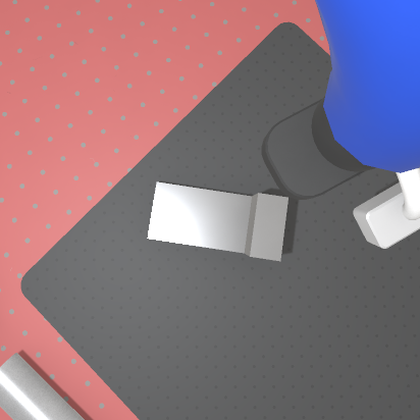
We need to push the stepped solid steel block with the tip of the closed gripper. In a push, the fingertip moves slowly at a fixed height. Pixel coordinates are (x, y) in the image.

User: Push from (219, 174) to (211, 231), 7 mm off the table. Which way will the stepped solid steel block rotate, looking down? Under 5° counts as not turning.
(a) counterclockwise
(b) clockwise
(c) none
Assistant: a
